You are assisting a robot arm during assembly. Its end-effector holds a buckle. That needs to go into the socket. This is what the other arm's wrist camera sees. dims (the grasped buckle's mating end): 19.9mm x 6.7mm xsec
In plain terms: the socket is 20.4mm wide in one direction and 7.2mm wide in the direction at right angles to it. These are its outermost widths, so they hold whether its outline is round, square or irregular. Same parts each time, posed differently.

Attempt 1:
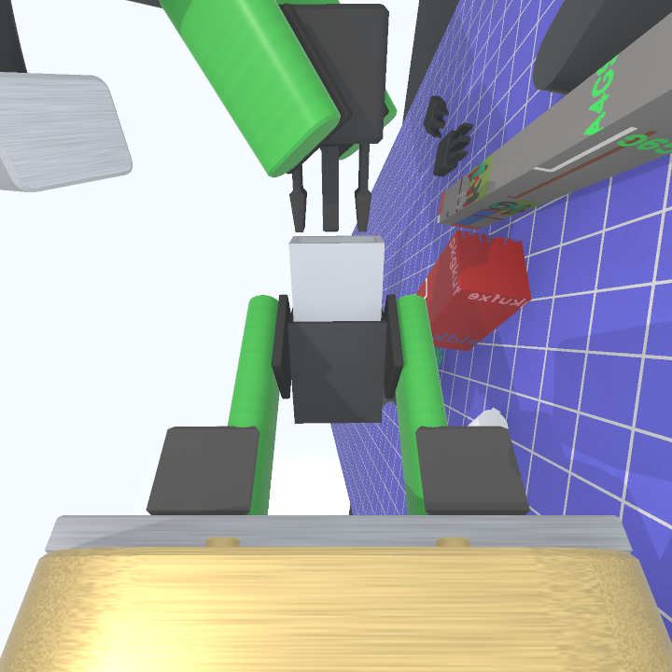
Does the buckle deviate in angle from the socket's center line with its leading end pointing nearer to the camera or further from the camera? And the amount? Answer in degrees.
further, 3 degrees
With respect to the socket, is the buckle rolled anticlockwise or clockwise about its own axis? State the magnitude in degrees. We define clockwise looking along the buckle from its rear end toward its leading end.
0 degrees
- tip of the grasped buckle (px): [331, 229]
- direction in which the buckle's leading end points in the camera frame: [0.01, 0.88, 0.47]

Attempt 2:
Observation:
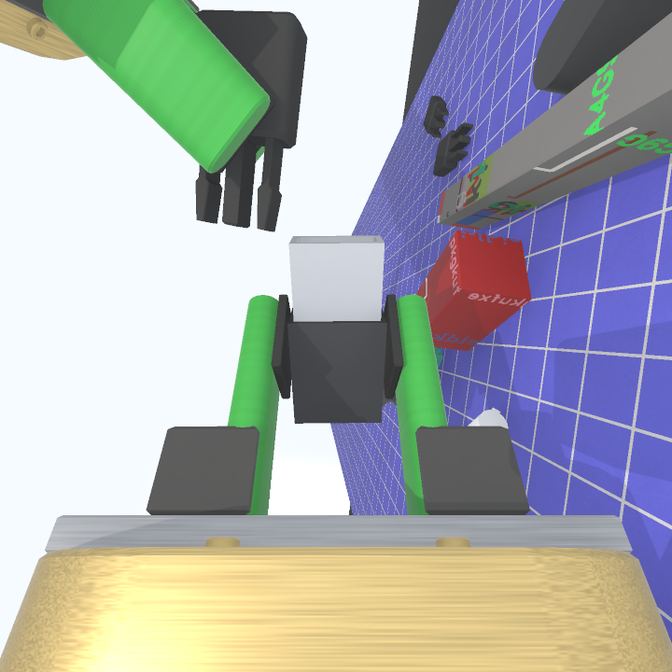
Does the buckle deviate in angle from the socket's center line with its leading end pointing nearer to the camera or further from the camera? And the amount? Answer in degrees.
nearer, 11 degrees
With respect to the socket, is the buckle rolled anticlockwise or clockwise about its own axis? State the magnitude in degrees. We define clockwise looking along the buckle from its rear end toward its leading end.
clockwise, 14 degrees
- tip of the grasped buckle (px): [236, 226]
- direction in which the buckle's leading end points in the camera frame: [-0.14, 0.96, 0.22]

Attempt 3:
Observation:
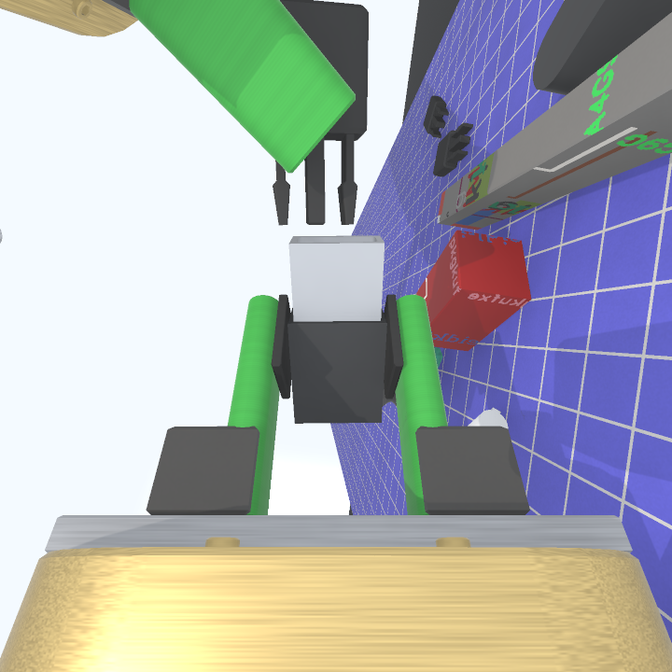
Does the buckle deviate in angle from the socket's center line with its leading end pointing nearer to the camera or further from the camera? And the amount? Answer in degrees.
nearer, 8 degrees
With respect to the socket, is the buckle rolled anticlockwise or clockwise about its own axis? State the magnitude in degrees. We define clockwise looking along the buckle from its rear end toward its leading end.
anticlockwise, 9 degrees
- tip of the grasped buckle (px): [315, 224]
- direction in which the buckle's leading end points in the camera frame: [0.01, 0.96, 0.29]

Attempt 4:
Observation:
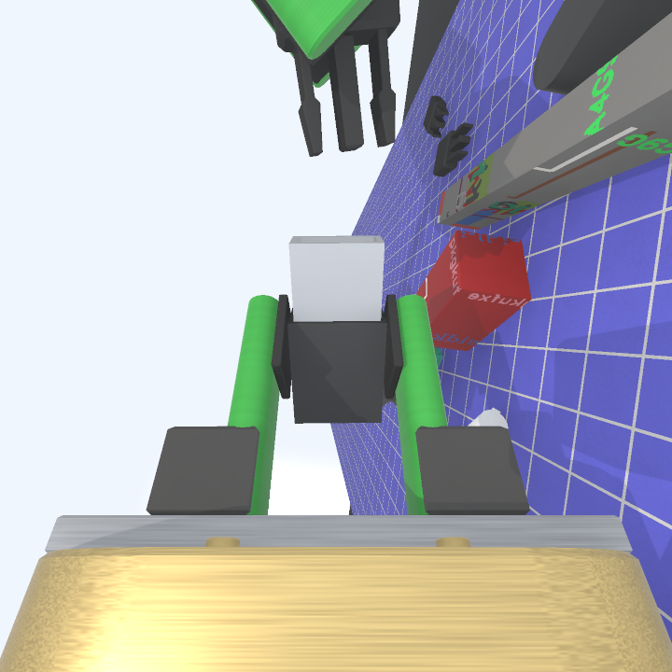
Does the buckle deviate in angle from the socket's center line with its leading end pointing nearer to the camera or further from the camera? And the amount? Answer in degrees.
nearer, 4 degrees
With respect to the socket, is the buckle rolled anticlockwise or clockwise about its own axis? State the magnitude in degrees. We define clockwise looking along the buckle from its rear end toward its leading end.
anticlockwise, 12 degrees
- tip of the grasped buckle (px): [351, 149]
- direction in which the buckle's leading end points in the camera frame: [0.14, 0.92, 0.37]

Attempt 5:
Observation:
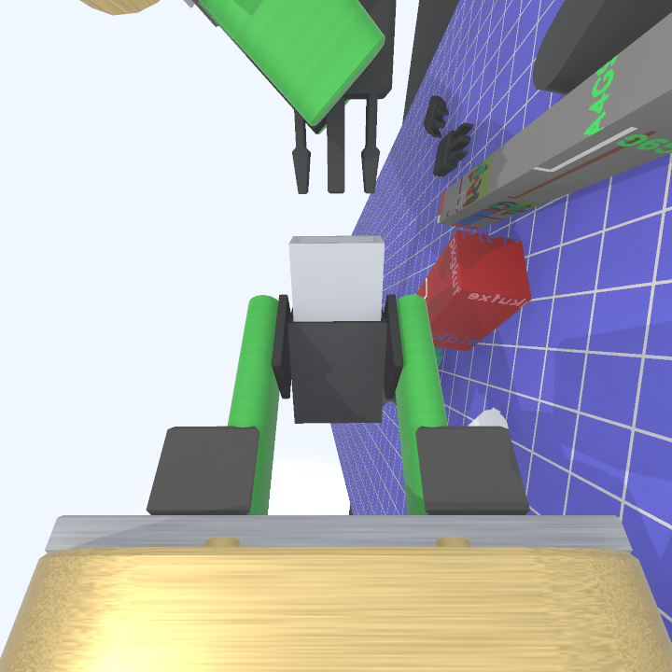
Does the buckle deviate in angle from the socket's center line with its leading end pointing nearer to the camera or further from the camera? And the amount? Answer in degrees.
0 degrees
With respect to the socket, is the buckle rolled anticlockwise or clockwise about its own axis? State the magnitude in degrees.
0 degrees
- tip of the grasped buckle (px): [336, 192]
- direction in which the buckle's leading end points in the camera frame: [0.01, 0.90, 0.43]

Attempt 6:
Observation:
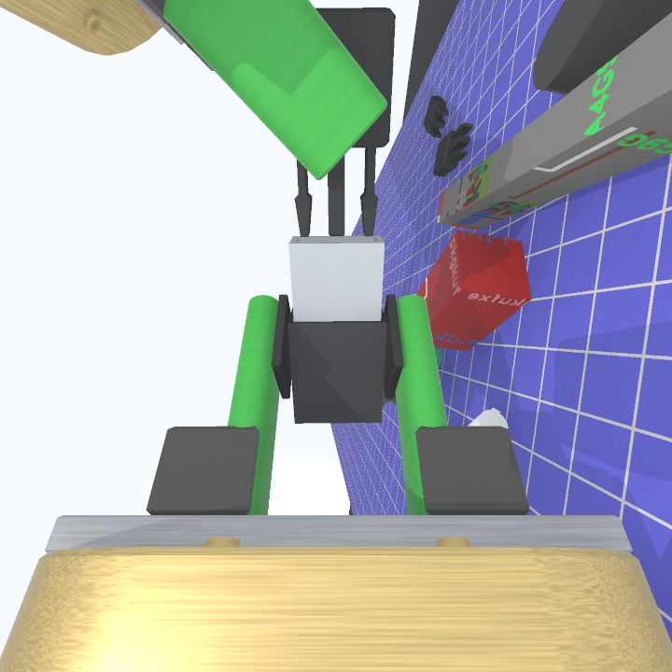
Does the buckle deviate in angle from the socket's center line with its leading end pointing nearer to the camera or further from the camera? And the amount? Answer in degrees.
0 degrees
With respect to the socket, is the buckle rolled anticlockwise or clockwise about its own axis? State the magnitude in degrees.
0 degrees
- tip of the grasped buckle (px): [336, 234]
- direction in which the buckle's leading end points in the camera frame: [0.01, 0.90, 0.43]
